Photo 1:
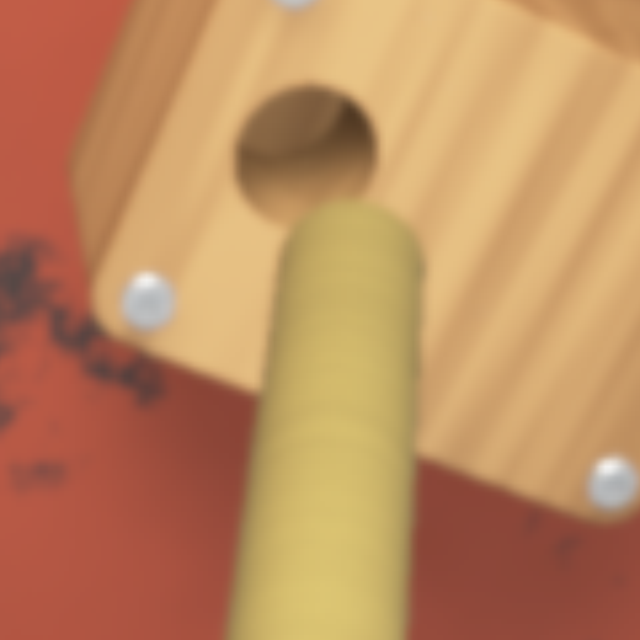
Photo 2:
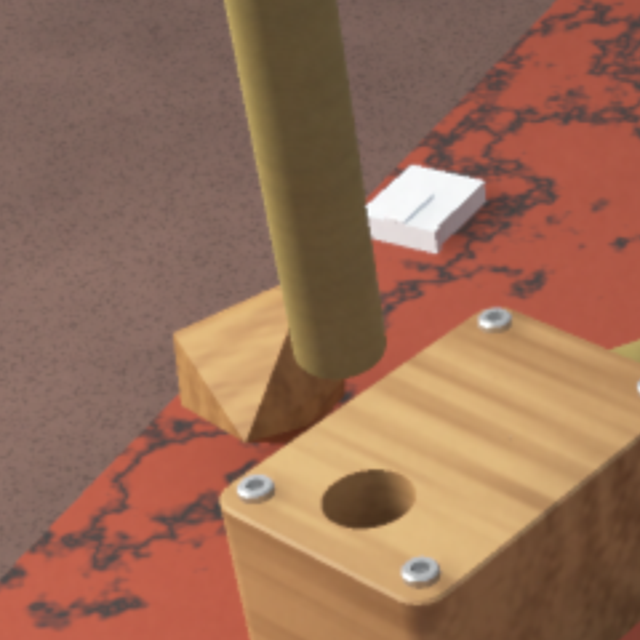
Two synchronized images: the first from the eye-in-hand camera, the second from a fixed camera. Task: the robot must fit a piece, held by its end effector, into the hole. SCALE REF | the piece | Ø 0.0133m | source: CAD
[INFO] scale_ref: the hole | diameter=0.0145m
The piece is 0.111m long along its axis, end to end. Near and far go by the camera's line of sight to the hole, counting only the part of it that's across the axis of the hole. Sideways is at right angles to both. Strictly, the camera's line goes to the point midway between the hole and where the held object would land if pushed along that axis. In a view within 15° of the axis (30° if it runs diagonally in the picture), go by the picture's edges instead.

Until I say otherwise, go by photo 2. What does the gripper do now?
Tilt the piece's back end 13° further from the camera, pivoting on its tip. Then guide it straight in.
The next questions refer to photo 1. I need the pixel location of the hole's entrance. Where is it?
(306,158)
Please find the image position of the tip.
(351,270)
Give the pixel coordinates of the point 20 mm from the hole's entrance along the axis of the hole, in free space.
(337,238)
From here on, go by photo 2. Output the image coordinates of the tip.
(340,345)
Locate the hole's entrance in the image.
(368,498)
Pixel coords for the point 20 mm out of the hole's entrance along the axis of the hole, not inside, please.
(351,392)
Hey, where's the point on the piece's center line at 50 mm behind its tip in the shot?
(293,73)
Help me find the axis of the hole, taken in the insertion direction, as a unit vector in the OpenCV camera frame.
[0.02, 0.78, 0.62]
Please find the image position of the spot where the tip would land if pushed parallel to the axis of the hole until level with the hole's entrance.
(365,498)
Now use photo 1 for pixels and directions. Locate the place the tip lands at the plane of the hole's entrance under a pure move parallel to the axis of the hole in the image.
(306,153)
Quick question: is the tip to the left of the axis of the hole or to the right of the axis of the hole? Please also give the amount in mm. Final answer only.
Right, 0.2 mm
